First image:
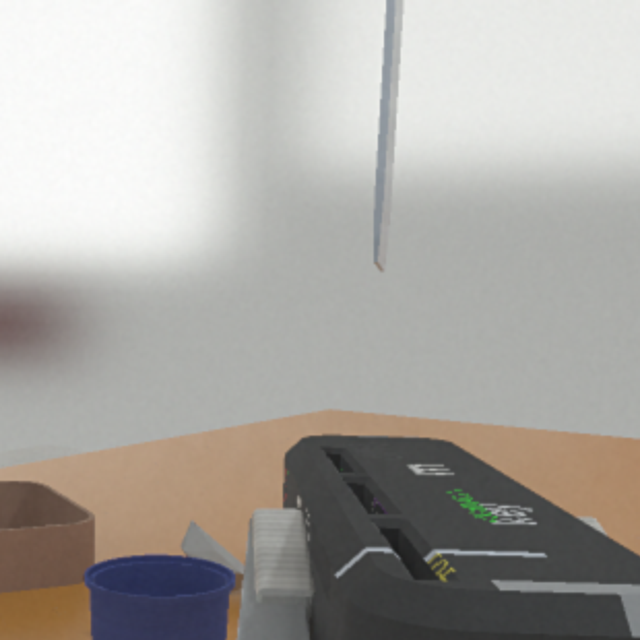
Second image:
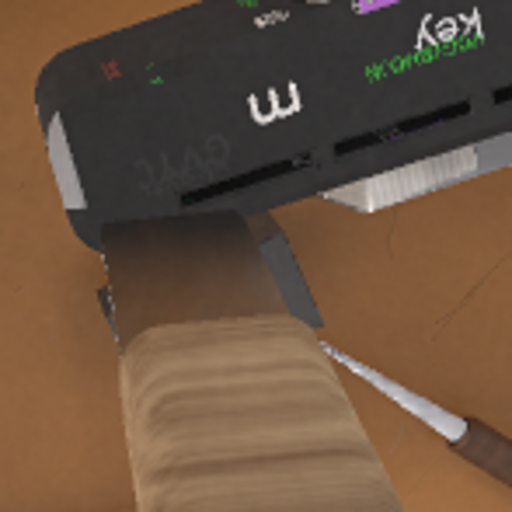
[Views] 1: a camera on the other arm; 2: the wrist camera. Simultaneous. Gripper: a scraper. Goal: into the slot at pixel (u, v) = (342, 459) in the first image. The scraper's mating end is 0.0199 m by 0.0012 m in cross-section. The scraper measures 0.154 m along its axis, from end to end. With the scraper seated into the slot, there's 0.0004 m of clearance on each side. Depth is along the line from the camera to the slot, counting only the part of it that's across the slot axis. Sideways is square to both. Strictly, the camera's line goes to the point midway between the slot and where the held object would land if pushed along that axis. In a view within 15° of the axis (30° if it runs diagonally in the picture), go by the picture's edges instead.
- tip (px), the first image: (379, 267)
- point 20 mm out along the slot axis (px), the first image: (349, 308)
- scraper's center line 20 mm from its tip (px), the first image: (388, 121)
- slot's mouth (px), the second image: (247, 181)
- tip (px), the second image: (168, 218)
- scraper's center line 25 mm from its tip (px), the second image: (184, 267)
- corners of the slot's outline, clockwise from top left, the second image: (180, 196), (311, 152), (314, 165), (184, 208)
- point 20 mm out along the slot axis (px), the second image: (269, 213)
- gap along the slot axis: 26 mm
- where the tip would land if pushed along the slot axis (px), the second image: (147, 176)
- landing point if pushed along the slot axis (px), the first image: (369, 445)

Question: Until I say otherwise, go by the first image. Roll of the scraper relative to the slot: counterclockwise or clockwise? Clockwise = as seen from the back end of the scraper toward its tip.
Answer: clockwise

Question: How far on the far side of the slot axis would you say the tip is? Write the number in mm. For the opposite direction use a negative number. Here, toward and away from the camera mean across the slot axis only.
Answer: 15

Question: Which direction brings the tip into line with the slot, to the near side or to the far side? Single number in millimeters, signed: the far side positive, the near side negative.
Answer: -15

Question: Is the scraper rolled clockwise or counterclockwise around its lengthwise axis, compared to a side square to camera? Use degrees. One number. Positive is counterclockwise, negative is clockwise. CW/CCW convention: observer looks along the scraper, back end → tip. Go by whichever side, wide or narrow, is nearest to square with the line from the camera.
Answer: -3

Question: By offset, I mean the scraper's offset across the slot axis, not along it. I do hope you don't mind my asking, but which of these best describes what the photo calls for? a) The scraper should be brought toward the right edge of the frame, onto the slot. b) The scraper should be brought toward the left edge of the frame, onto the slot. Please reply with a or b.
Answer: b

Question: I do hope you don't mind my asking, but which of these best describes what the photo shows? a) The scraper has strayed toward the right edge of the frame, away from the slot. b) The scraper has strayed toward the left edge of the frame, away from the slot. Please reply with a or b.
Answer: a

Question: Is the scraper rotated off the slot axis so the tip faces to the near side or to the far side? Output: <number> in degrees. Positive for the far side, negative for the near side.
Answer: -2

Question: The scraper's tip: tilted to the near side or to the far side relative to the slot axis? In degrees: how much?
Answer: 2° to the near side

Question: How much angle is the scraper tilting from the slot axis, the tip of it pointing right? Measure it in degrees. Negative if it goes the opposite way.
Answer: 0
